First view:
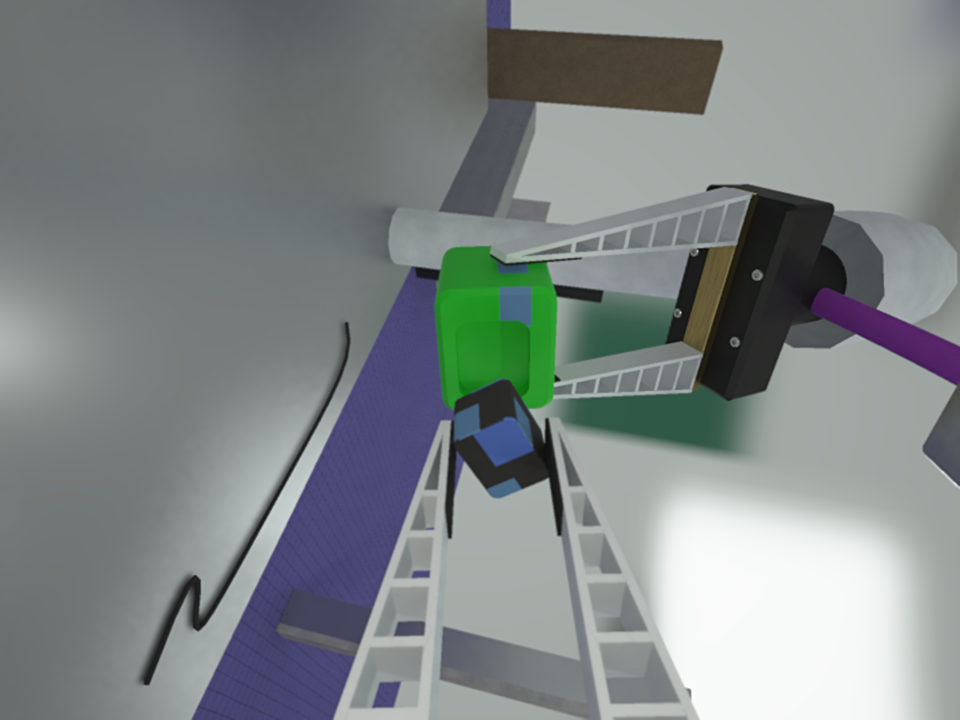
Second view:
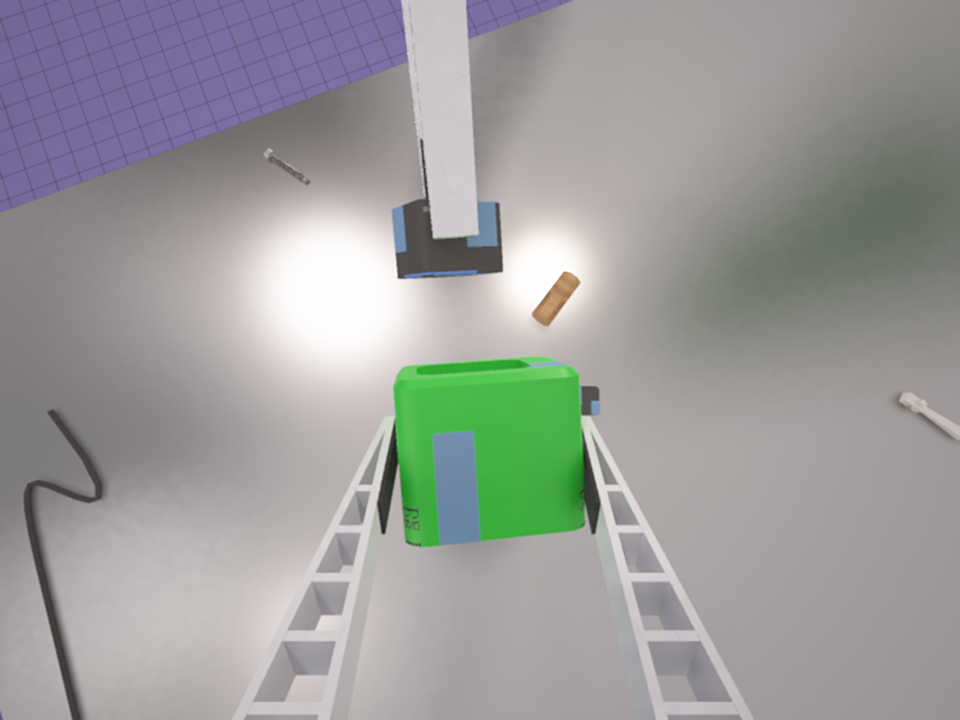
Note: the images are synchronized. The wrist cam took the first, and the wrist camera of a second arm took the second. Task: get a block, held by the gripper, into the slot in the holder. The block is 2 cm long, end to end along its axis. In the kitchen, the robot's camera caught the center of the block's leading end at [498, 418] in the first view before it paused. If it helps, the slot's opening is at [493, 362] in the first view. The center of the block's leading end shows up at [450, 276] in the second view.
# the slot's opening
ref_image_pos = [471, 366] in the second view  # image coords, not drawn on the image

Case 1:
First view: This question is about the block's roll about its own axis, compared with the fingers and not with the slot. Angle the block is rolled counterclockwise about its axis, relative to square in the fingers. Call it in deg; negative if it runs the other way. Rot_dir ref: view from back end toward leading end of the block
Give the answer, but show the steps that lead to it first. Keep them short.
Across its leading end, its midline runs from [471, 430] to [526, 405]
Square in the fingers, that would run from [467, 419] to [529, 416]
So it's rolled about 27° counterclockwise
=> 27
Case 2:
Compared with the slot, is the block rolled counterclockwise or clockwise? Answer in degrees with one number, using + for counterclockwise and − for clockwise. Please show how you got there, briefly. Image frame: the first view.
Across its leading end, its midline runs from [471, 430] to [526, 405]
Matched to the slot, that would run from [467, 419] to [529, 416]
So it's rolled about 27° counterclockwise
=> 27
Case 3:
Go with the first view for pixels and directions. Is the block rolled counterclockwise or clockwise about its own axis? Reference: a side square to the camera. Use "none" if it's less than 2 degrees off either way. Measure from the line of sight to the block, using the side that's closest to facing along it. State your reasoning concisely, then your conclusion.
Across its leading end, its midline runs from [471, 430] to [526, 405]
Square to the camera, that would run from [468, 421] to [529, 415]
So it's rolled about 23° counterclockwise
=> Counterclockwise
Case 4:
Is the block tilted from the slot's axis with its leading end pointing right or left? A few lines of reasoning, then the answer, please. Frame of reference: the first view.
Leading end at [498, 418]
20 mm back along its center line: [503, 460]
If it were straight, that would be at [500, 459]
The difference has a component of 2.2 px right
At about 3.42 px/mm, that's 2.2 / 3.42 = 0.6 mm
Its back end leans asin(0.6 / 20) = 2° that way, so its leading end points left
=> Left
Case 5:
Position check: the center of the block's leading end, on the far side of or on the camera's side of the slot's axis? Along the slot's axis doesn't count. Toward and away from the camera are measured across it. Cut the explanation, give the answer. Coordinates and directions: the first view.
Far side
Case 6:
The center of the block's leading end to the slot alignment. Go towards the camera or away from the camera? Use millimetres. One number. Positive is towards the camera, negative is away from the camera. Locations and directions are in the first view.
4.8
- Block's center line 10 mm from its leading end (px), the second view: [448, 241]
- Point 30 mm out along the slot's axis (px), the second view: [465, 266]
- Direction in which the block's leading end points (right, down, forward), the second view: [0.07, 0.99, 0.13]
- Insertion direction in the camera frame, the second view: [0.06, 0.99, 0.10]
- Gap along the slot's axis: 27.5 mm
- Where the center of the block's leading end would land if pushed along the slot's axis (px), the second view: [456, 368]
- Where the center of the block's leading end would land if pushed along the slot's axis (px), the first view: [496, 372]
